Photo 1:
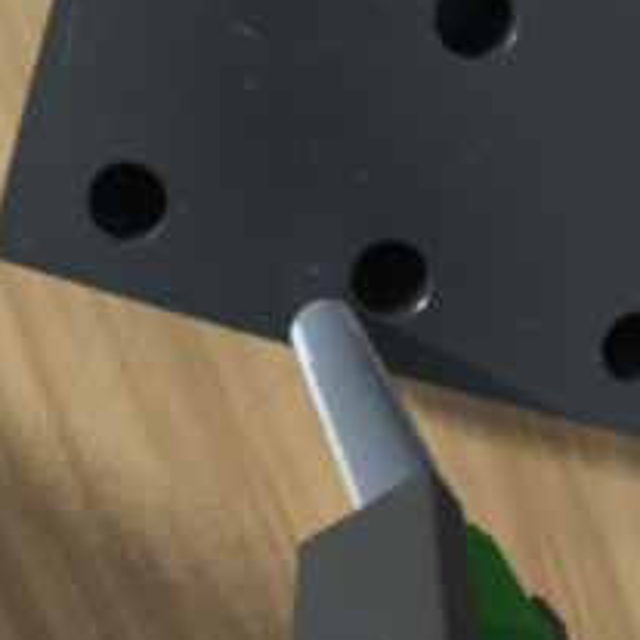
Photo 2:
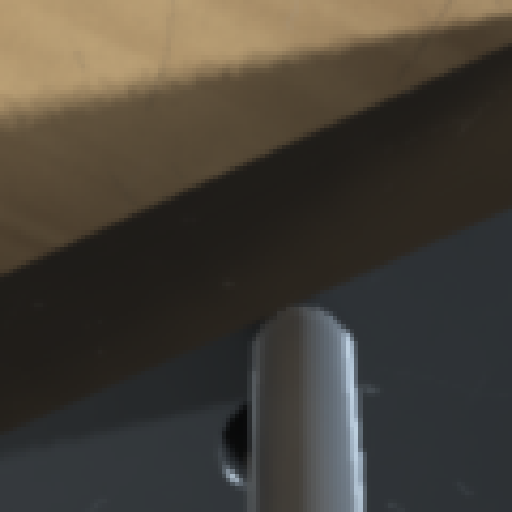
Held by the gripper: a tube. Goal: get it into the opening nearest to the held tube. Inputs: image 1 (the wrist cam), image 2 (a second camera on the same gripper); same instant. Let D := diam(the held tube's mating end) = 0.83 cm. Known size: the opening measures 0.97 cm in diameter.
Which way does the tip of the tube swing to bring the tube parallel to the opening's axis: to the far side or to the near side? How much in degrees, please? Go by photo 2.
2.9 degrees to the far side
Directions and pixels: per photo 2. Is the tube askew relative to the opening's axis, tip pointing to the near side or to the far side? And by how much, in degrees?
2.9 degrees to the near side
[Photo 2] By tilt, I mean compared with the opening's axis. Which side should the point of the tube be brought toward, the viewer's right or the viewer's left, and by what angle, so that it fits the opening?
The viewer's left, 6.7°
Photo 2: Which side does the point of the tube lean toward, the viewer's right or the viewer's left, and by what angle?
The viewer's right, 6.7°
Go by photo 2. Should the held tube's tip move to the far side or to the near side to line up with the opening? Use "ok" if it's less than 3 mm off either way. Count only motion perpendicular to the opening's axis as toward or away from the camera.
far side
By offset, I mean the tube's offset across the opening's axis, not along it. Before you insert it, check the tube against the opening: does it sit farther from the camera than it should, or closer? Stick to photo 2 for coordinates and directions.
Closer
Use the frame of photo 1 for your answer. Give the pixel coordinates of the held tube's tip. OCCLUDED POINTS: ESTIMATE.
(324, 329)
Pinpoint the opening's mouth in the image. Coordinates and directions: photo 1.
(391, 279)
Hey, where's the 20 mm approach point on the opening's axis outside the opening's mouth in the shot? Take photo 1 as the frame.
(405, 333)
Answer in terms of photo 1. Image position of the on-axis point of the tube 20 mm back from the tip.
(352, 390)
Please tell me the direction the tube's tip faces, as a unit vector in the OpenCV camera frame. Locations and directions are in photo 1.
[-0.18, -0.19, 0.96]
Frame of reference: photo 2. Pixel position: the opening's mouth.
(276, 444)
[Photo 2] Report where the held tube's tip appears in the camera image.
(302, 346)
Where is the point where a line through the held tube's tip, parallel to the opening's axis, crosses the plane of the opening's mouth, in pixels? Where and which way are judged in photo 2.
(301, 342)
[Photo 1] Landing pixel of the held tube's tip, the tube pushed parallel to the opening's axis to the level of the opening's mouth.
(324, 327)
